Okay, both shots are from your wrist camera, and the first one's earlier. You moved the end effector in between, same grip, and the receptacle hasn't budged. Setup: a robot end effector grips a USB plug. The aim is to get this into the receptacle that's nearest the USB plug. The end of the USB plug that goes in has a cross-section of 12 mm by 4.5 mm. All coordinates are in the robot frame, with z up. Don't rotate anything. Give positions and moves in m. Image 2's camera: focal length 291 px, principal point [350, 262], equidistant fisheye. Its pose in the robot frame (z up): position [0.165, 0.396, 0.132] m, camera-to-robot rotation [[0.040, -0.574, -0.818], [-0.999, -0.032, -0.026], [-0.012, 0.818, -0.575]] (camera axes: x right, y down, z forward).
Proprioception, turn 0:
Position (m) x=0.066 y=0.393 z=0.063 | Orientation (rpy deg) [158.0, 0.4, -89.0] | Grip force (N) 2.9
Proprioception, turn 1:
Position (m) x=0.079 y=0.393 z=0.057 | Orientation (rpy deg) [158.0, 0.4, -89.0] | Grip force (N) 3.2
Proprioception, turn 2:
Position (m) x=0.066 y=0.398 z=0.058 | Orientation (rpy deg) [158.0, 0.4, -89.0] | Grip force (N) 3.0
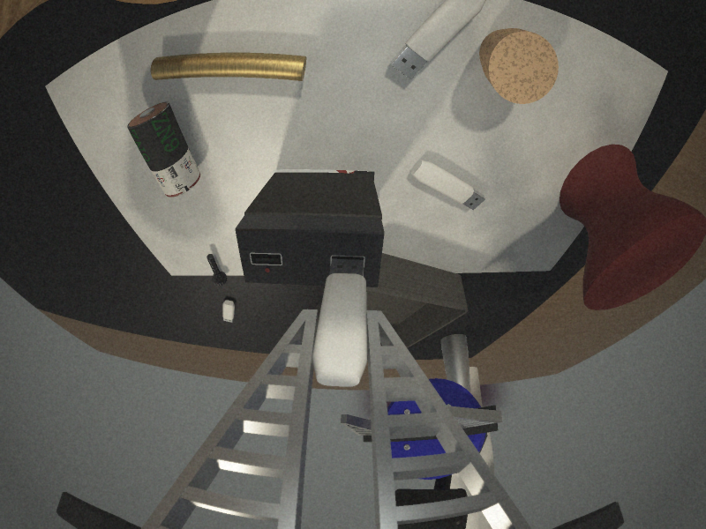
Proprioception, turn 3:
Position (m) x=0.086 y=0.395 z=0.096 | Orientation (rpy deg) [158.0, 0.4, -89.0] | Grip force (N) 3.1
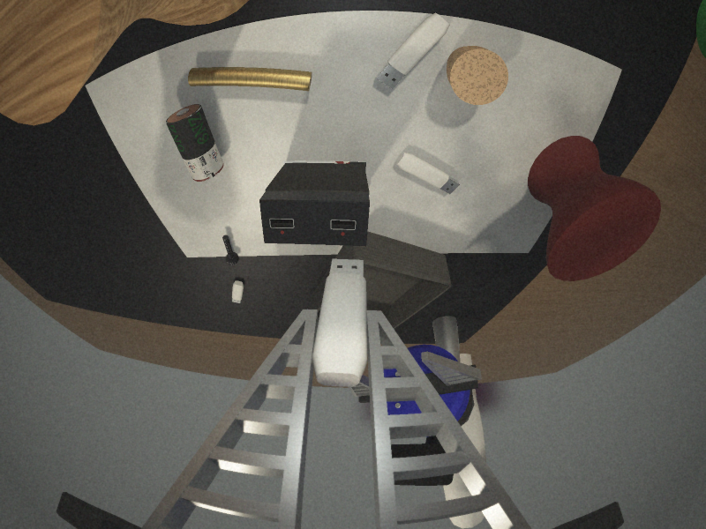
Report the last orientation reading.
[158.0, 0.4, -89.0]
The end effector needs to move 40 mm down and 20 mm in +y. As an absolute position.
x=0.086 y=0.415 z=0.056
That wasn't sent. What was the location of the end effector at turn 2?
x=0.066 y=0.398 z=0.058
